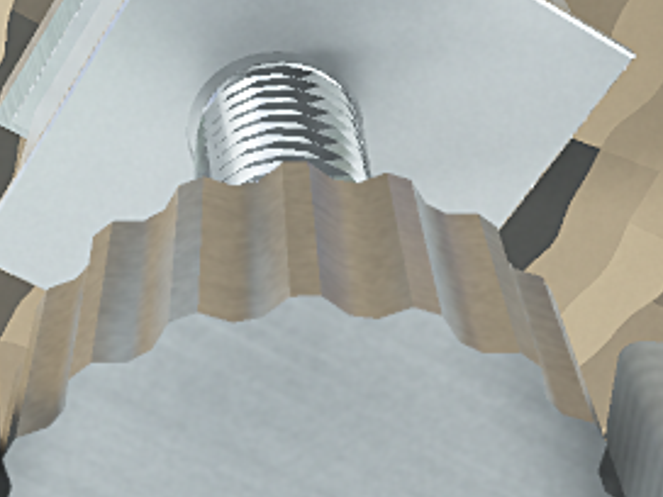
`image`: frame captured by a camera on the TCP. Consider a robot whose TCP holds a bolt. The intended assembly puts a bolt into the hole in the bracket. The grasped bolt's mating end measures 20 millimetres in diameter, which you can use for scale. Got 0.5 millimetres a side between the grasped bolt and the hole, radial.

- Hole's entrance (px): [275, 133]
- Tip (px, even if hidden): [279, 133]
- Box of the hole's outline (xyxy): [187, 52, 363, 210]
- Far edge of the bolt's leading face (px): [283, 199]
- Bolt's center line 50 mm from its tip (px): [295, 384]
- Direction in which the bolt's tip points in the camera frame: [-0.03, -0.44, 0.90]
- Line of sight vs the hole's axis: 26 deg
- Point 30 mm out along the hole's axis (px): [281, 265]
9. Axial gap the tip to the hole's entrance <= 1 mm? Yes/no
Yes
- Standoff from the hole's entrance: 0.2 mm
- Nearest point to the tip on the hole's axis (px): [275, 133]
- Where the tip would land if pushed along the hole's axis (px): [279, 132]
